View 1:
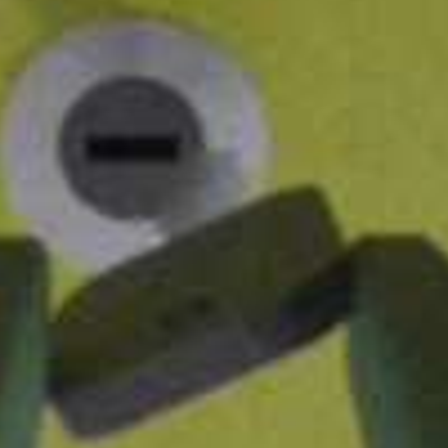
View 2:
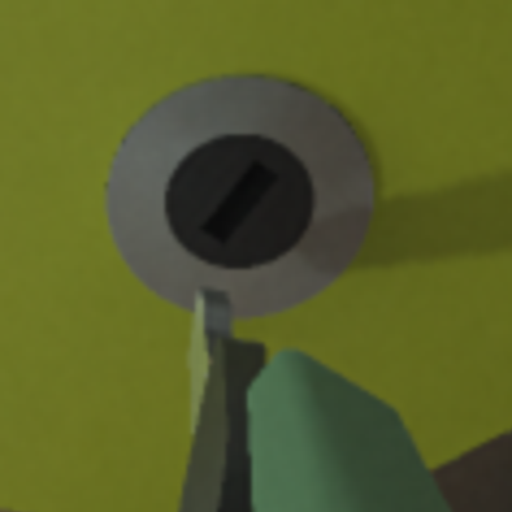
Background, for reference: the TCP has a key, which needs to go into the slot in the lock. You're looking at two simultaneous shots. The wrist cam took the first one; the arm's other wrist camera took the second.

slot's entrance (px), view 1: (132, 149)
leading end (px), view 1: (197, 170)
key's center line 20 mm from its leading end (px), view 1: (198, 241)
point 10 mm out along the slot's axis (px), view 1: (127, 178)
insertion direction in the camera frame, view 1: [0.03, -0.15, 0.99]
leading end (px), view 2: (210, 301)
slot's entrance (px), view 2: (239, 202)
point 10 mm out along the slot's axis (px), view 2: (243, 249)
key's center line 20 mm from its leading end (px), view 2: (216, 411)
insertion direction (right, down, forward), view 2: [0.03, -0.54, 0.84]
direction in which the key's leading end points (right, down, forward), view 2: [0.03, -0.54, 0.84]
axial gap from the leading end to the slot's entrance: 10 mm
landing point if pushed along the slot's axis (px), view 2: (207, 253)
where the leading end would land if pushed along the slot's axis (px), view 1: (196, 141)

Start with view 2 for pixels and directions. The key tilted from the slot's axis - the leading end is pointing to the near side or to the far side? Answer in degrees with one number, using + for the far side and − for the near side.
0

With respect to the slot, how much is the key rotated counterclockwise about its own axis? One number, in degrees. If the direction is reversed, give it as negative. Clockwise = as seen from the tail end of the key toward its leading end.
25

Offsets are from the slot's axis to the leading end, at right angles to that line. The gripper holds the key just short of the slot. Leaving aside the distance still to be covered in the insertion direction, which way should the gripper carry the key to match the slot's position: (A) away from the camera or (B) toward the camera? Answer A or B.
B

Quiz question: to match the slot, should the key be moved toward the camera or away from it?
Toward it

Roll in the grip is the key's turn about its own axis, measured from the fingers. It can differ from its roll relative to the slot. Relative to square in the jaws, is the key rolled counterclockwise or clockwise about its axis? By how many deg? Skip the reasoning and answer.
25° counterclockwise
